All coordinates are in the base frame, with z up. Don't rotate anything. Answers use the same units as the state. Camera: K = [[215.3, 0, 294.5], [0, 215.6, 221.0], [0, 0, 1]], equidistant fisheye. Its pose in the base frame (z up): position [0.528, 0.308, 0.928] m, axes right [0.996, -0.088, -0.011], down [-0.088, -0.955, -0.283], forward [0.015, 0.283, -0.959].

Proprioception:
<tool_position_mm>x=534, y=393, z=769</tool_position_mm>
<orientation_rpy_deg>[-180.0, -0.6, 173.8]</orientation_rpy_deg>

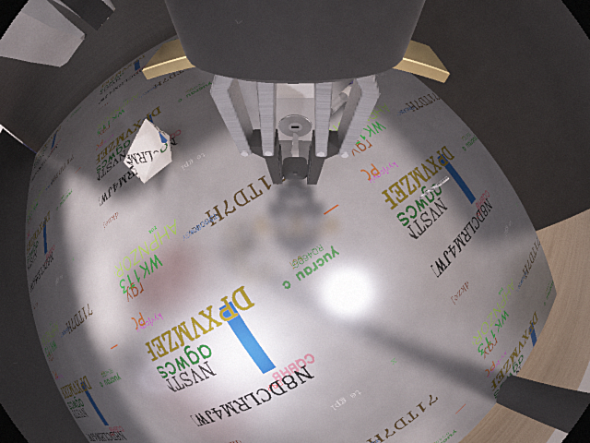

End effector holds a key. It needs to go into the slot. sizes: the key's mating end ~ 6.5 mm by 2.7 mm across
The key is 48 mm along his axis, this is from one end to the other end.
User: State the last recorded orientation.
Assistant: [-180.0, -0.6, 173.8]

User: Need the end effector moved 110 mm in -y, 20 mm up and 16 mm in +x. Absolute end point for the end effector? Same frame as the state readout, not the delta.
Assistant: x=550, y=283, z=789
